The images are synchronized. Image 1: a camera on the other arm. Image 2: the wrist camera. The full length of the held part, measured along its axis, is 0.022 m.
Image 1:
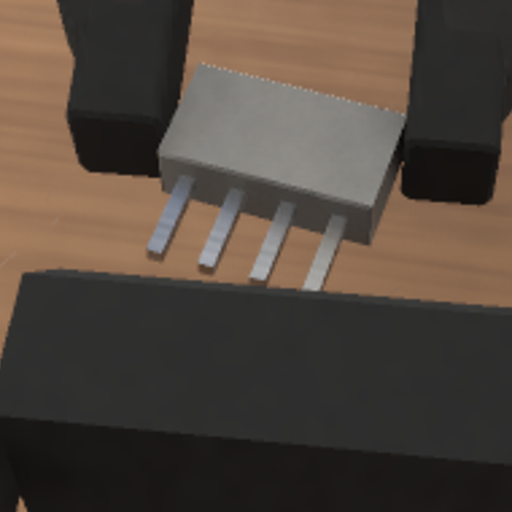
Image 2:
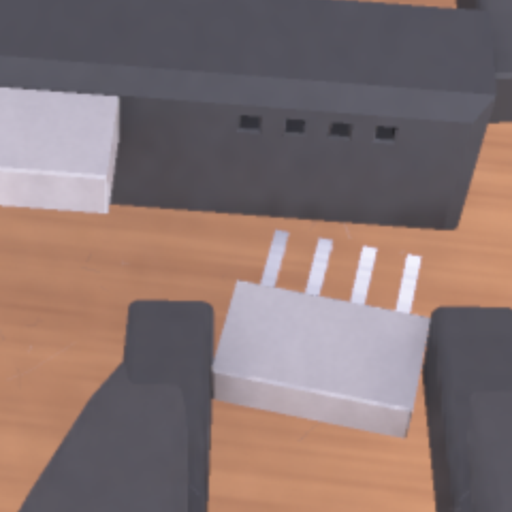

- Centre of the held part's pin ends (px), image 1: (231, 276)
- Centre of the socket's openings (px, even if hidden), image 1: (258, 304)
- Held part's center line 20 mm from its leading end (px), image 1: (298, 119)
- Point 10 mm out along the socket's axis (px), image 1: (275, 210)
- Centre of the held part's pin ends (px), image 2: (347, 247)
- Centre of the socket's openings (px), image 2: (317, 129)
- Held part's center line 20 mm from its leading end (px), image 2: (312, 393)
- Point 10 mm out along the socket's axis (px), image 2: (315, 196)
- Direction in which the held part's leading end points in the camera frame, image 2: [0.23, -0.81, 0.53]
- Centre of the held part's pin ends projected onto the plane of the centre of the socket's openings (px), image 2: (347, 188)
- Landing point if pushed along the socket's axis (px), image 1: (216, 358)
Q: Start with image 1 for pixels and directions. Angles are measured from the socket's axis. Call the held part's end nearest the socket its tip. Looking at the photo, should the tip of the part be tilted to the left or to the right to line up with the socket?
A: To the right.
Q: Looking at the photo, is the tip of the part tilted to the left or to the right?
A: To the left.
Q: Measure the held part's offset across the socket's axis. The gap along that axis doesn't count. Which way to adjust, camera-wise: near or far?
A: Near.
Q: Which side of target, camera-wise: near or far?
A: Far.
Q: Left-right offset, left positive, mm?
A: 2.8 mm
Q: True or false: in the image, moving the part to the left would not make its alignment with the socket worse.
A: False
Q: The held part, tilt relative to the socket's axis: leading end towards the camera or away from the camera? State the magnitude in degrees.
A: Towards, 1 degree
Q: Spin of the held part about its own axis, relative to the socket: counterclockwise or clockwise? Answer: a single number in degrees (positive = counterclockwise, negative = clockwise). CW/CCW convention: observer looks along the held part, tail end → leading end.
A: 3
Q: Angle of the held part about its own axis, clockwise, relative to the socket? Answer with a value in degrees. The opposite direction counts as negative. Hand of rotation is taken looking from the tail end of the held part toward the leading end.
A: -3
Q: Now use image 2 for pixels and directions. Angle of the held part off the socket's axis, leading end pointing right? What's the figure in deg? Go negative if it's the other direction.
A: 10
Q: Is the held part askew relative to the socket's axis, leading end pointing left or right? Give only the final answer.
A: Right
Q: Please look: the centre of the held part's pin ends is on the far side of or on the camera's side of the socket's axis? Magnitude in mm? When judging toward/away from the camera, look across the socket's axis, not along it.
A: Far side, 9.8 mm
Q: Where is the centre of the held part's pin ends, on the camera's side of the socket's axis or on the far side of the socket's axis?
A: Far side
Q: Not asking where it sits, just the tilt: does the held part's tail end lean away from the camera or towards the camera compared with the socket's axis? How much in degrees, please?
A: Away, 1 degree
